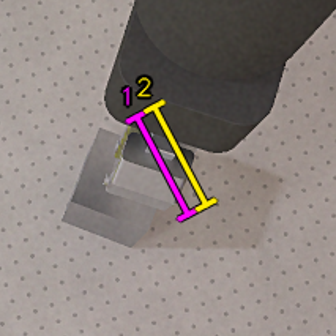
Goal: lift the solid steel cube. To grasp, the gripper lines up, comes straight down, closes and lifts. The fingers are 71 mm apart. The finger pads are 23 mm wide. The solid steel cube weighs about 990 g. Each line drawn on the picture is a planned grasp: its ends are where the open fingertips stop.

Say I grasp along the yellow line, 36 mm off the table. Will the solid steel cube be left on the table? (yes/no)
yes
